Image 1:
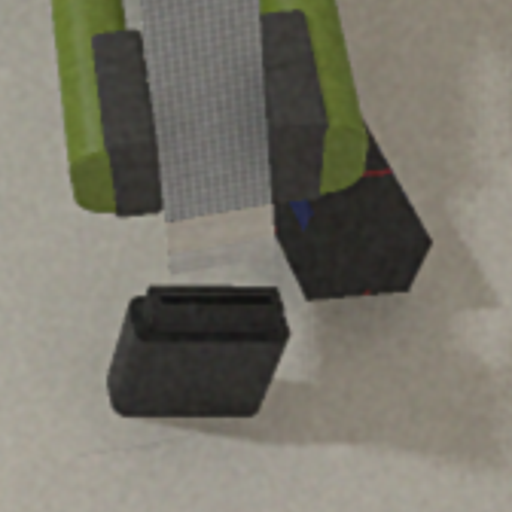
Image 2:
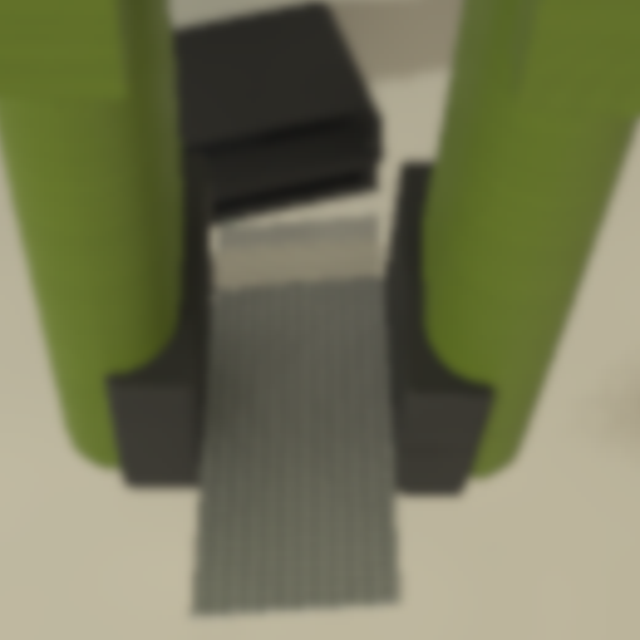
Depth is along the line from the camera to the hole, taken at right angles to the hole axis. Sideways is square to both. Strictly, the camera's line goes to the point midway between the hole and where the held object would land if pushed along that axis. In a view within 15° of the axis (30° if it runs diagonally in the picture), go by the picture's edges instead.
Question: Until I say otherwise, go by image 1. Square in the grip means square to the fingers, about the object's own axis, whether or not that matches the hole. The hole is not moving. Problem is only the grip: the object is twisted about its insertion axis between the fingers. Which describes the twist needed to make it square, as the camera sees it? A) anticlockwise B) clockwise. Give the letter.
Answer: B

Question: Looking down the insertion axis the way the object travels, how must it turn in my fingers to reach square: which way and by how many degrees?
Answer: Clockwise, 8 degrees

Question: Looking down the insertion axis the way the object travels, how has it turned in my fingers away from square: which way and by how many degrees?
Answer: Counterclockwise, 8 degrees

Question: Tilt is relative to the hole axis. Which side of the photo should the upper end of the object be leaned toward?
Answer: The right.

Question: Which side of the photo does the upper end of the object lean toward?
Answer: The left.

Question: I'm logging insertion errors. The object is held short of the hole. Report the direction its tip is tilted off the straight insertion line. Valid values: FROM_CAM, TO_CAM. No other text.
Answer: TO_CAM

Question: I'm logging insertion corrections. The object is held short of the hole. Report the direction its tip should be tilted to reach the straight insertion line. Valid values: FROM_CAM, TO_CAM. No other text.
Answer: FROM_CAM

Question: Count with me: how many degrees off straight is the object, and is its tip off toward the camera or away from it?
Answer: 4 degrees, toward the camera.

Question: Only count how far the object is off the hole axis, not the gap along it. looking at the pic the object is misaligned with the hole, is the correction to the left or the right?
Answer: to the right

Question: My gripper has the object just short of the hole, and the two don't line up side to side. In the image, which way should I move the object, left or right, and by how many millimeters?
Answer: Right, 1 mm

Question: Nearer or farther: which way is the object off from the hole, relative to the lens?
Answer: Farther

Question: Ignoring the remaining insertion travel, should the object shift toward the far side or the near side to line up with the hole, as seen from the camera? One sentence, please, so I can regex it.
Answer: It should shift toward the near side.
